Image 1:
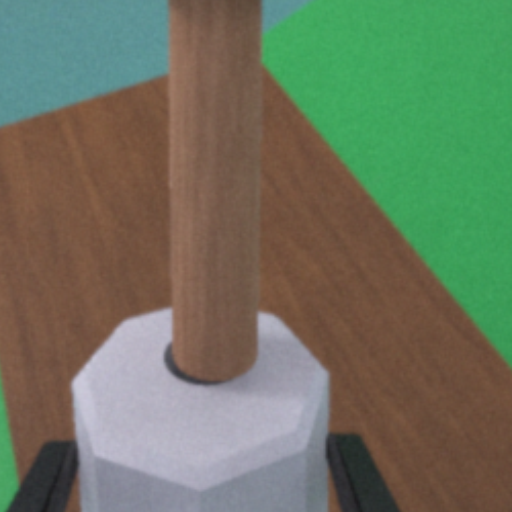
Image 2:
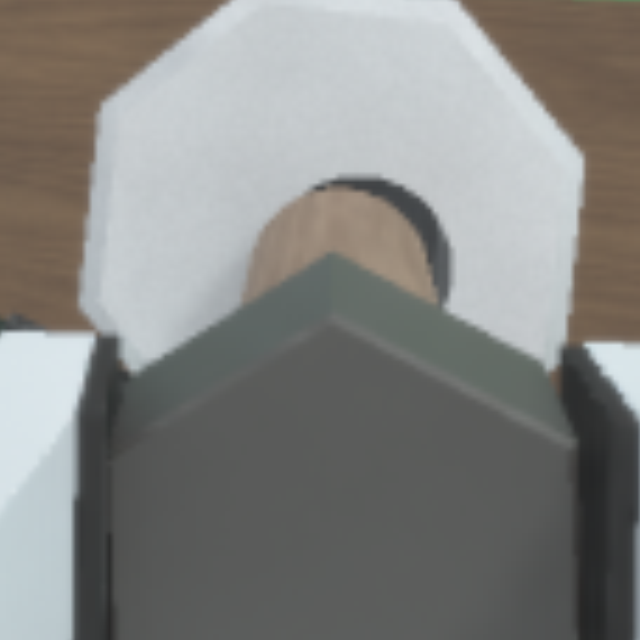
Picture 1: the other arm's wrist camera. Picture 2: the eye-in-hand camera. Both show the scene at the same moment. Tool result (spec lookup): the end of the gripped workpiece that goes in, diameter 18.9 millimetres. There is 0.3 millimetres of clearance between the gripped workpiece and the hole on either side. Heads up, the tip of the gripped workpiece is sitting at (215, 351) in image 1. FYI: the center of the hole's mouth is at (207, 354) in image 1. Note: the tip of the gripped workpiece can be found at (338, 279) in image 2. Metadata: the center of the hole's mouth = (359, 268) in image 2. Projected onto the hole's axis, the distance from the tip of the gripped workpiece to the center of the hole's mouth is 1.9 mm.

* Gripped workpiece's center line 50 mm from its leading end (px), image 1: (215, 133)
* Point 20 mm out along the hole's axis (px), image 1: (204, 272)
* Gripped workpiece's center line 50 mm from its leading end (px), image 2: (340, 386)
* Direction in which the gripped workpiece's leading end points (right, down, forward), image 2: [0.04, -0.02, 1.00]
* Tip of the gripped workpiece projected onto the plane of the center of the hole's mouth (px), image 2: (338, 276)
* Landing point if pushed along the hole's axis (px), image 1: (215, 358)

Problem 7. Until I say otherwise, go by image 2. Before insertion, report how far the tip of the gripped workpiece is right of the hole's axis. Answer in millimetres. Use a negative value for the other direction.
-2.2

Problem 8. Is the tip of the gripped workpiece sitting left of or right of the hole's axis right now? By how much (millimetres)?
Left, 2.2 mm

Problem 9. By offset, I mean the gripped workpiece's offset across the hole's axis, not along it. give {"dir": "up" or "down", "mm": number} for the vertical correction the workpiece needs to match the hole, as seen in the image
{"dir": "up", "mm": 0.8}

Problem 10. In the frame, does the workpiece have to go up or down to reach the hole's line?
It has to go up in the frame.

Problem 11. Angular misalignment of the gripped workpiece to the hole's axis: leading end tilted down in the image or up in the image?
Up
